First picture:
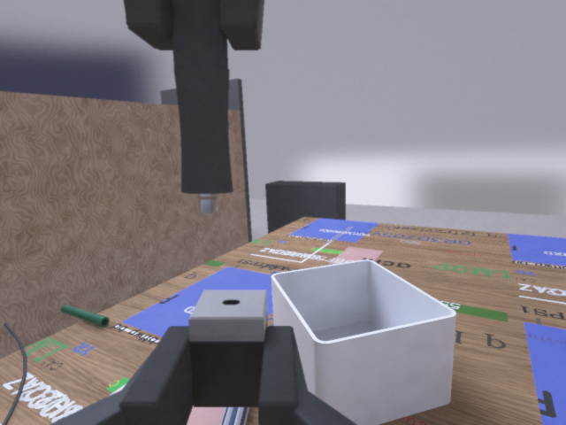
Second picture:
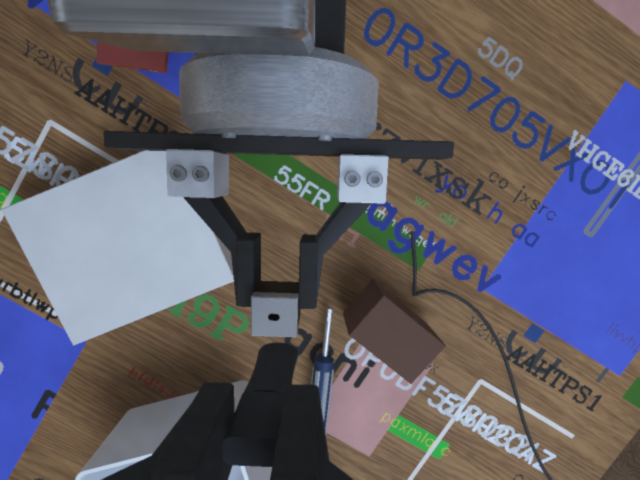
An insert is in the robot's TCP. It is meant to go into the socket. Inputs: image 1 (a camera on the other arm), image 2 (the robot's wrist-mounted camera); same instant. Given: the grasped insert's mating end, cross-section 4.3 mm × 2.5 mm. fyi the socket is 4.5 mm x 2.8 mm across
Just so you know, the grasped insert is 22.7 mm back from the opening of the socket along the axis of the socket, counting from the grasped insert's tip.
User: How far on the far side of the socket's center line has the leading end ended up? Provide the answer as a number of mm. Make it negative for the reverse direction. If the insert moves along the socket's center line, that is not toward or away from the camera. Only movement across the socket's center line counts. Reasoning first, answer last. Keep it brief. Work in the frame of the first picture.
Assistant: The first picture: leading end at x=208, y=211, socket at x=231, y=302
The second picture: leading end at x=280, y=346, socket at x=273, y=317
Let g be the gap along the axis, d the offset away from the first picture's camera, and s the offset to the right in the first picture
s ≈ -4.7 mm
In the first picture it looks 21.3 mm out along the axis: 0.9 g + 0.44 d + 0.01 s = 21.3
In the second picture it looks 7.9 mm out along the axis: 0.36 g + 0.81 d + 0.46 s = 7.9
Solving: g = 22.5 mm, d = 2.4 mm
Answer: 2.4

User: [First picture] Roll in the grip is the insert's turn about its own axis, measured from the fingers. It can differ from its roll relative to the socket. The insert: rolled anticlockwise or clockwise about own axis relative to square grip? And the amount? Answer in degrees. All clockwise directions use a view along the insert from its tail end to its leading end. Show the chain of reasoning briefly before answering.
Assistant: Across its leading end, its midline runs from x=199, y=211 to x=216, y=211
Square in the fingers, that would run from x=199, y=211 to x=217, y=211
So it's rolled about 1° clockwise
Answer: 1° clockwise
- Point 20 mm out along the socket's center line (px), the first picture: x=228, y=224
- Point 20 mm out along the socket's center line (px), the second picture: x=265, y=338
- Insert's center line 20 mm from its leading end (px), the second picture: x=271, y=378
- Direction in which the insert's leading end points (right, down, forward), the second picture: [0.01, -0.15, 0.99]
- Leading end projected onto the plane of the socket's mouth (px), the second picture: x=287, y=321
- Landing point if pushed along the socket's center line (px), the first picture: x=212, y=299
